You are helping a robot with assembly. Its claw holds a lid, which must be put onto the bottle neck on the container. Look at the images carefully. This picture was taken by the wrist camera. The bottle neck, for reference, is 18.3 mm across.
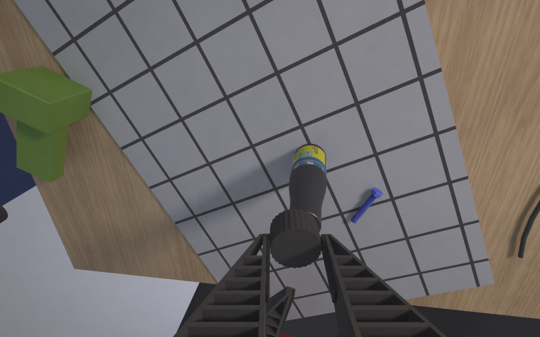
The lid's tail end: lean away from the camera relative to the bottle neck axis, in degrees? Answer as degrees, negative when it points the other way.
0
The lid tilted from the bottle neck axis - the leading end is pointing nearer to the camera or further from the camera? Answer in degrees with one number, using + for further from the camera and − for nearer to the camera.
0
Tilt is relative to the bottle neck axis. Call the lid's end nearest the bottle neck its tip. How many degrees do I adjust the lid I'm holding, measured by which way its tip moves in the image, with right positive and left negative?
9°
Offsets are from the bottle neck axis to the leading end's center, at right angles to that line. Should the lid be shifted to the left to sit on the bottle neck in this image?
No
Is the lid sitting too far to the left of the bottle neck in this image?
Yes
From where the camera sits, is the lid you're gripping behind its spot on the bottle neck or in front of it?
In front
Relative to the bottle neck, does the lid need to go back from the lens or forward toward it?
Back from the lens, 1.2 mm.
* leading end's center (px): (293, 228)
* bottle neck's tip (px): (303, 225)
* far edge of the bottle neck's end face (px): (302, 238)
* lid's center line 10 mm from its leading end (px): (295, 241)
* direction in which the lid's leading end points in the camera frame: [0.00, -0.47, 0.88]
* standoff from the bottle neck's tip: 4.8 mm
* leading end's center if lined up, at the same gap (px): (303, 231)
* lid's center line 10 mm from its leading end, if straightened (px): (292, 241)
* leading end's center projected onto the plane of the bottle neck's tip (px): (294, 222)
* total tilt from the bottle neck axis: 9 deg
